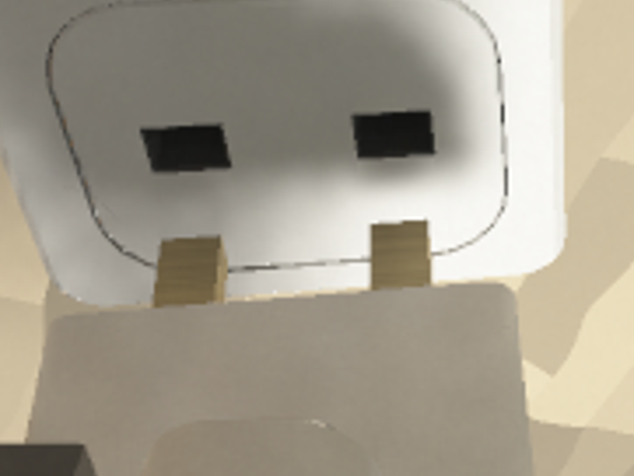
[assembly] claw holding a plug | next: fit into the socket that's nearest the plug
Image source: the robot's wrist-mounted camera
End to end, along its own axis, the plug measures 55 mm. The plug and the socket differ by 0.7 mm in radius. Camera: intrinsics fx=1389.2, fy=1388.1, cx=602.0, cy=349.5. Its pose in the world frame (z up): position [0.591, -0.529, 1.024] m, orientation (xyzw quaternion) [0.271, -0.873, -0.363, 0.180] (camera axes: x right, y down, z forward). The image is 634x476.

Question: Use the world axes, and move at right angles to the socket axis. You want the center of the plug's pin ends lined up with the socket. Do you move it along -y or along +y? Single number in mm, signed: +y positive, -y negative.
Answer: -7
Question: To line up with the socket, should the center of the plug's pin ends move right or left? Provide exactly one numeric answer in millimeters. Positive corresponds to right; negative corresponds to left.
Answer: -1
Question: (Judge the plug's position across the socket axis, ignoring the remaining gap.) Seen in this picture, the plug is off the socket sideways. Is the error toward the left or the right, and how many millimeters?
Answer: Toward the right, 1 mm
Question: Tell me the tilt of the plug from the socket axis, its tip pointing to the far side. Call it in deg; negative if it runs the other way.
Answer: 0
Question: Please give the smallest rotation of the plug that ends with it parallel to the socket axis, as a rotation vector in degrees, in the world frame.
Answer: [0, 0, 0]
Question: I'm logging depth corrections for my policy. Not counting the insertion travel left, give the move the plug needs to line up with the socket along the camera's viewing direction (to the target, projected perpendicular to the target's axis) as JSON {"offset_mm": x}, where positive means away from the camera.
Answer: {"offset_mm": -8}
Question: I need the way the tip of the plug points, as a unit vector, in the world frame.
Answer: [0.00, 0.00, -1.00]
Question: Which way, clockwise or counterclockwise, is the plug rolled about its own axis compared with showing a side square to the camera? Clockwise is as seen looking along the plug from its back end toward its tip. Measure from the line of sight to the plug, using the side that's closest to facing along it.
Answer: Counterclockwise
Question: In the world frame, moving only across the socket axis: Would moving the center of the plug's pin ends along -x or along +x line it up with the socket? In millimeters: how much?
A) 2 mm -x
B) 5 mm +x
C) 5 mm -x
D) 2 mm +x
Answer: B
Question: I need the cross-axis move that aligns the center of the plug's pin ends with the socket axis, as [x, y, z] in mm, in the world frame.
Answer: [4.7, -6.5, 0.0]
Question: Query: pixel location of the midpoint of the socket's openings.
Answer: (291, 142)
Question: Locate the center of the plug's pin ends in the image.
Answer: (298, 240)
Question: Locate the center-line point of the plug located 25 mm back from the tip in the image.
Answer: (290, 415)
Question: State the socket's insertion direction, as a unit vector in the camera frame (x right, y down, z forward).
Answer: [-0.12, -0.73, 0.67]
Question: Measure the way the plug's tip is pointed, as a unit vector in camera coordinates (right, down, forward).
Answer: [-0.12, -0.73, 0.67]
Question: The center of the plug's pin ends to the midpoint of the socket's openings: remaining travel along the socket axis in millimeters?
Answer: 7 mm
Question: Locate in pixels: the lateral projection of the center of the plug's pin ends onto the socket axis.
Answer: (288, 183)
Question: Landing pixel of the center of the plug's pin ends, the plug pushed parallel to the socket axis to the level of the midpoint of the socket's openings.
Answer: (300, 198)
